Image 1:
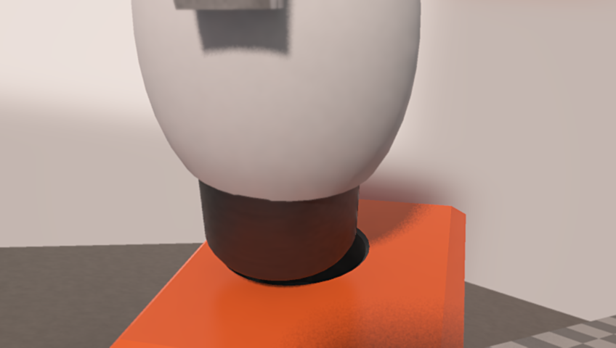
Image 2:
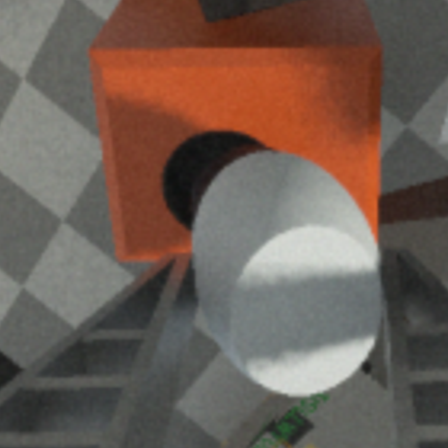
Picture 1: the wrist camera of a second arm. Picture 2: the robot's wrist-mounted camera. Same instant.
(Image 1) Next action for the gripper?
Swing the held object's rear end 13 degrees away from the viewer, pivoting on its tip. Shift the held object 1.8 mm to the right and 4.2 mm away from the viewer. Then push it straight in.
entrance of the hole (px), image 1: (295, 245)
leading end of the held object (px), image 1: (281, 230)
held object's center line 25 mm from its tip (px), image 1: (276, 57)
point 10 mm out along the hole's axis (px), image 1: (292, 182)
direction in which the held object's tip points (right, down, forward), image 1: [0.00, 0.83, 0.56]
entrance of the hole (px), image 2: (223, 186)
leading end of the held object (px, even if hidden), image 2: (249, 200)
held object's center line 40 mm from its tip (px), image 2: (305, 308)
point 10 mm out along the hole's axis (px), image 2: (220, 213)
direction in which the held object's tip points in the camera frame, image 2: [-0.29, -0.37, 0.88]
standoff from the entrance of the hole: 4.8 mm
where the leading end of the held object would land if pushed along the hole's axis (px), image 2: (250, 188)
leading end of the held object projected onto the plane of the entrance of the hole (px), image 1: (283, 260)
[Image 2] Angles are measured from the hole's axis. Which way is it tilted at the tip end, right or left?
left
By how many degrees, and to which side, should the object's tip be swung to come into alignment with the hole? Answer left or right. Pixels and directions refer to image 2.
11 degrees, right
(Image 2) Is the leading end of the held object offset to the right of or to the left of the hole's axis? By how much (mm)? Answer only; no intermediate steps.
right, 4.6 mm
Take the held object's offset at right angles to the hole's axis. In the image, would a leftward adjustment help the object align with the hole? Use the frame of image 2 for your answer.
Yes
